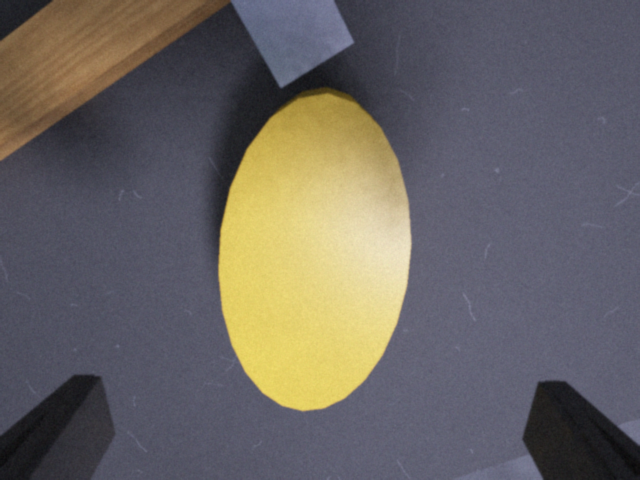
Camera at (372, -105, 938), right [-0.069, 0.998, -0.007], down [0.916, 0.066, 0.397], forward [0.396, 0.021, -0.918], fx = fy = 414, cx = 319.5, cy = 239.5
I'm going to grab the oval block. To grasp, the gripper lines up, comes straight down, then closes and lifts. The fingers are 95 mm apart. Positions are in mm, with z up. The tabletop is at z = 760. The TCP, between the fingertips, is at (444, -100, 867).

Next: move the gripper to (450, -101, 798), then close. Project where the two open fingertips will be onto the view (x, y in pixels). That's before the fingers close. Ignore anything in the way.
(194, 281) and (440, 284)

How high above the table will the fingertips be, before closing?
38 mm

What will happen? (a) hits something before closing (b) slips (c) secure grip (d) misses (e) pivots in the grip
d
